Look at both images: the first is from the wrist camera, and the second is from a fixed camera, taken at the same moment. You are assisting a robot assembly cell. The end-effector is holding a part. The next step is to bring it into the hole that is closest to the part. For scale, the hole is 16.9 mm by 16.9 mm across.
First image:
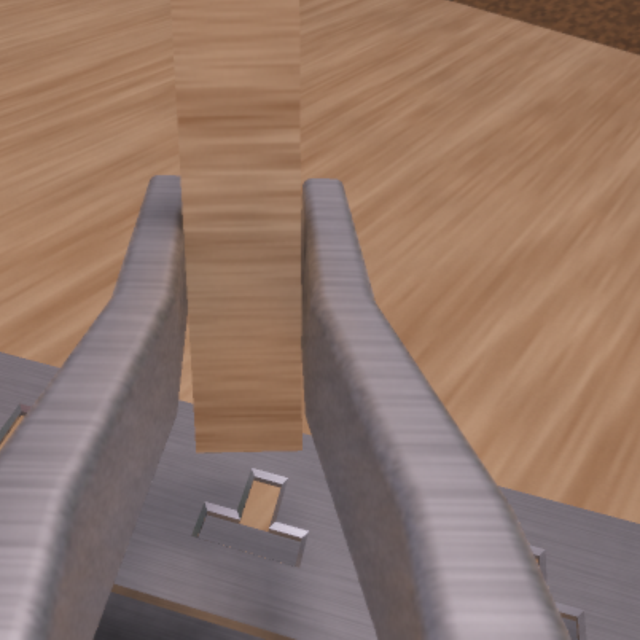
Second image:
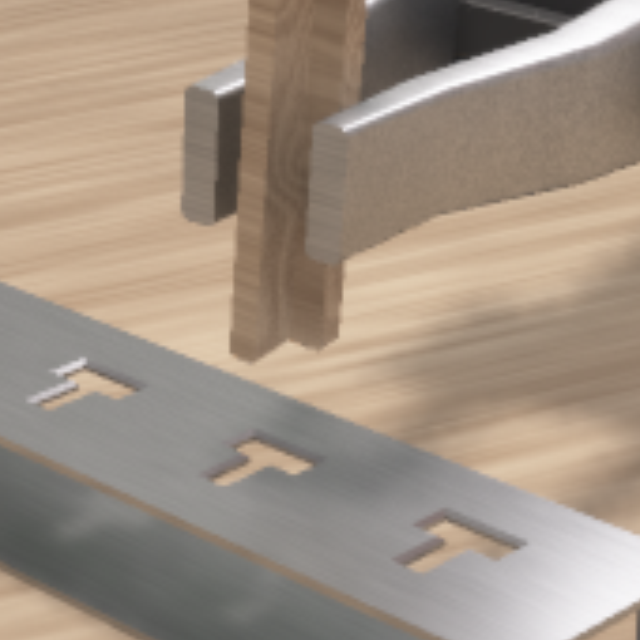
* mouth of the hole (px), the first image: [258, 510]
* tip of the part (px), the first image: [249, 419]
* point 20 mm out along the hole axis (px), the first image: [273, 418]
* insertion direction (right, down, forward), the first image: [-0.13, 0.92, 0.36]
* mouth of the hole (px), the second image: [250, 461]
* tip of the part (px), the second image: [269, 345]
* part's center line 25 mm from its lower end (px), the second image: [278, 202]
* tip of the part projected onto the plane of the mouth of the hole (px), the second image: [277, 461]
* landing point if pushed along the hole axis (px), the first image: [234, 517]
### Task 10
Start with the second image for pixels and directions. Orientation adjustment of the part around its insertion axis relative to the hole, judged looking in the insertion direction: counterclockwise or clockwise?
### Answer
clockwise
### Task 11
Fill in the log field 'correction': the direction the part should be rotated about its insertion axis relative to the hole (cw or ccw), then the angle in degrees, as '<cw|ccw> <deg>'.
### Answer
cw 14
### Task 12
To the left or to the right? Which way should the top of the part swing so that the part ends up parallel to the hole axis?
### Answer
left
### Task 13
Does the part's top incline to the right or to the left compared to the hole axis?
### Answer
right
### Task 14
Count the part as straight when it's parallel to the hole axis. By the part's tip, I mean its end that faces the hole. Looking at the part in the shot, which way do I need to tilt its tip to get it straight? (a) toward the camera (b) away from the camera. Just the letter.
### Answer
a
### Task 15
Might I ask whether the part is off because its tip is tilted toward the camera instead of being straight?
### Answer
No
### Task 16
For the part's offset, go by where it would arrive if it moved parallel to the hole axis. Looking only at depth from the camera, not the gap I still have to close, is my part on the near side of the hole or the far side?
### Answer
It's on the near side.
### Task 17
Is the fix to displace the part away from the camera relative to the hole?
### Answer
Yes
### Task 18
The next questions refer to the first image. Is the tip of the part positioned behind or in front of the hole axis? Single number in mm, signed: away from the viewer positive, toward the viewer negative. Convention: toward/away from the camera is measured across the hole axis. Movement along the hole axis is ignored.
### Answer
-2.4
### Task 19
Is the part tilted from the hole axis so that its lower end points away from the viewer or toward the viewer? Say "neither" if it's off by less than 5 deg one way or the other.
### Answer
neither
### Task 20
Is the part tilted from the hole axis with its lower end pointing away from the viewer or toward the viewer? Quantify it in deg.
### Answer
1 deg away
